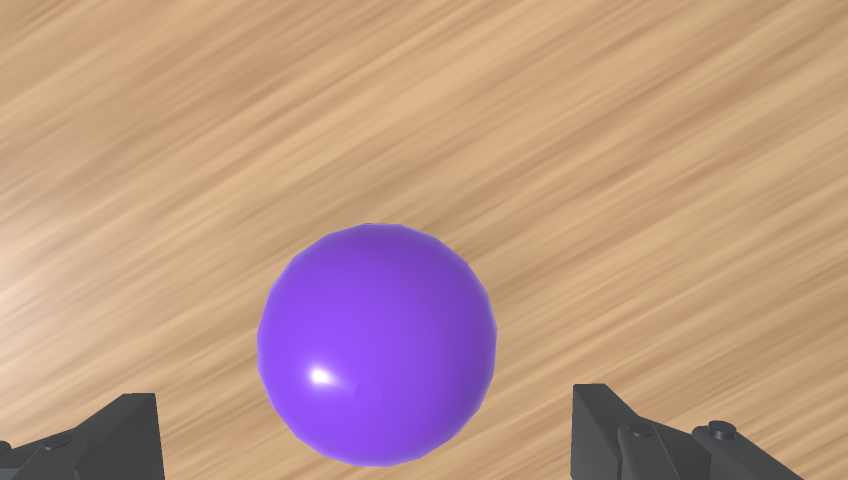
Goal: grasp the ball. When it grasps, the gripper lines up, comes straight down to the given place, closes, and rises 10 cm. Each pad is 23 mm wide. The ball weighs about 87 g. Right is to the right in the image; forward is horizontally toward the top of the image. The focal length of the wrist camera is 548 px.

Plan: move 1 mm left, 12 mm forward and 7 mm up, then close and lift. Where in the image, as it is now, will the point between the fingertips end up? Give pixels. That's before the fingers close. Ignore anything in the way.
(357, 403)

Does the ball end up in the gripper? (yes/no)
no

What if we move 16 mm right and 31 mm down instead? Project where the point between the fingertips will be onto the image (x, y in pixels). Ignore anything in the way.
(433, 378)

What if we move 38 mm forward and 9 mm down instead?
(367, 267)
